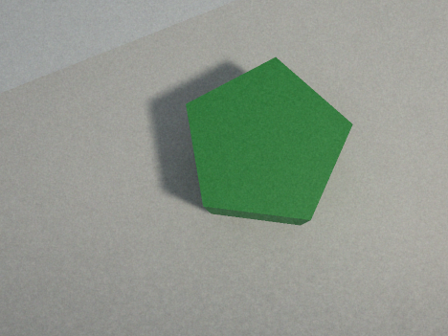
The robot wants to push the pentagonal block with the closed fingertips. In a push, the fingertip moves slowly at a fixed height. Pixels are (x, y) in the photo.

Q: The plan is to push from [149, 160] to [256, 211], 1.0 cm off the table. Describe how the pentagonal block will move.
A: It slides, and turns counterclockwise by about 35° (seen from above).
